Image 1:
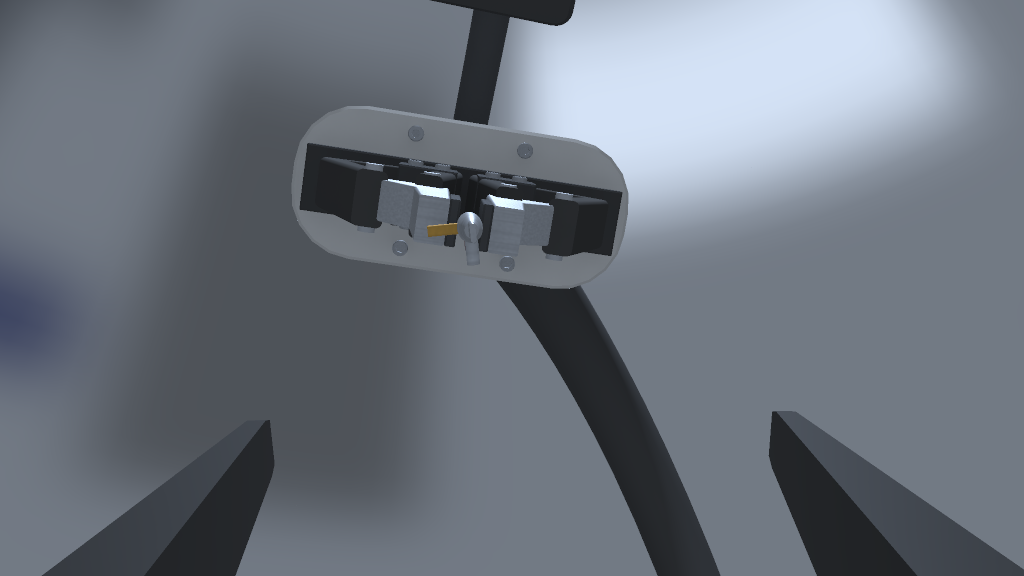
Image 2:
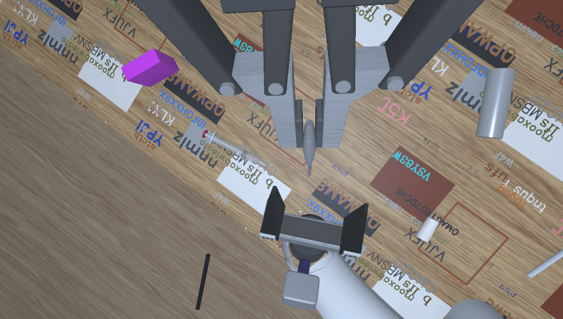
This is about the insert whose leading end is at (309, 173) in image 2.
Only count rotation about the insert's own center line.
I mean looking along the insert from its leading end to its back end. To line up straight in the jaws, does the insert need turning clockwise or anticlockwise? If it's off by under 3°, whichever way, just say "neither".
clockwise
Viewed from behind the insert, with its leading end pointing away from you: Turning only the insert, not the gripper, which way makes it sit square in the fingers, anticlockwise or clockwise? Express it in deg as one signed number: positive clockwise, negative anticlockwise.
-14
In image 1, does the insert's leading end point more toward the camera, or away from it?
toward
